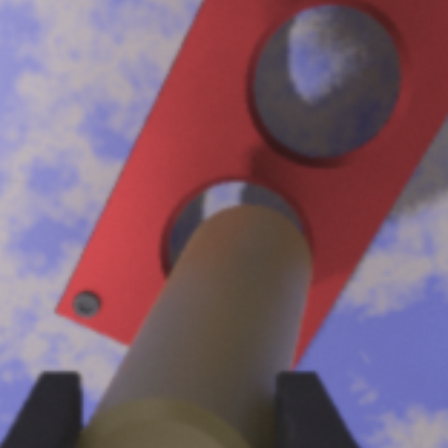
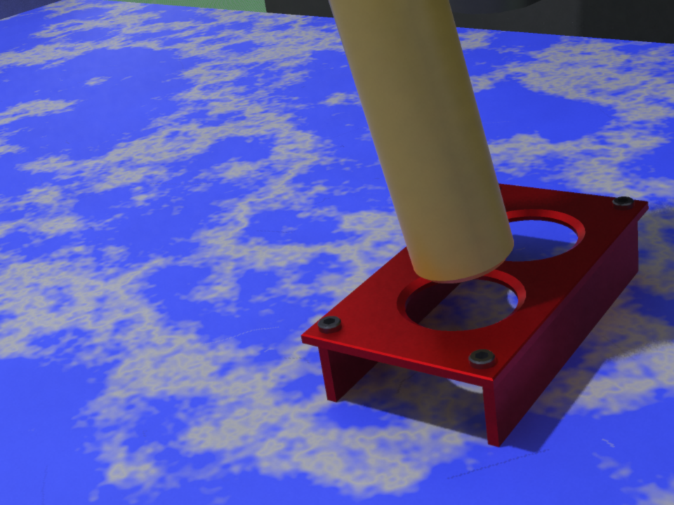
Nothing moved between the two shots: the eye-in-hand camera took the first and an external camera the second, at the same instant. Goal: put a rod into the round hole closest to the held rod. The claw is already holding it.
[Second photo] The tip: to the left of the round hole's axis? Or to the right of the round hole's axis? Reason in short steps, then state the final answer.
Tip at [465, 260], round hole at [460, 297]
Gap along the axis ≈ 10.2 mm
Pushed straight in, it lands at [468, 295]
Its miss has a component of 8.3 px to the right
Scale that way ≈ 3.88 px/mm
Offset = 8.3 / 3.88 = 2.1 mm
Answer: right
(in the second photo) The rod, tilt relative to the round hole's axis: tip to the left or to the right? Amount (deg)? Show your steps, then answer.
Tip at [465, 260]
50 mm back along its center line: [411, 78]
If it were straight, that would be at [446, 72]
The difference has a component of 35.4 px to the left
At about 4.27 px/mm, that's 35.4 / 4.27 = 8.3 mm
Its tail end leans asin(8.3 / 50) = 10° that way, so its tip points to the right
Answer: right, 10°
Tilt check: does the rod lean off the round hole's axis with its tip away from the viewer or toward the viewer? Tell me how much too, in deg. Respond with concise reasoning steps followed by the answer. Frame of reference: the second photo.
If it were straight, the rod would be seen about 63° from end-on
It's seen about 64° from end-on
Its tail end leans 64 - 63 = 1° away from the viewer, so its tip points toward the viewer
Answer: toward, 1°
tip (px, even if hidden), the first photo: [248, 264]
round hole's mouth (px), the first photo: [236, 252]
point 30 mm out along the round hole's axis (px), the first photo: [242, 301]
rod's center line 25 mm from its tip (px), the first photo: [233, 306]
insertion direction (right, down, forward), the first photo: [0.00, -0.49, 0.87]
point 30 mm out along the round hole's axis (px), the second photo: [449, 191]
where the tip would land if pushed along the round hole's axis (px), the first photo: [246, 249]
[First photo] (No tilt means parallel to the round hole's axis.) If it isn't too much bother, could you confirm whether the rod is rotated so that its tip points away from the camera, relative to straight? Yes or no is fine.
Yes
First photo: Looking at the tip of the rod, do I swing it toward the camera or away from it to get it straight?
Toward
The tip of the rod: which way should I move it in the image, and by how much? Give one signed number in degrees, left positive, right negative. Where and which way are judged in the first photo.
9°
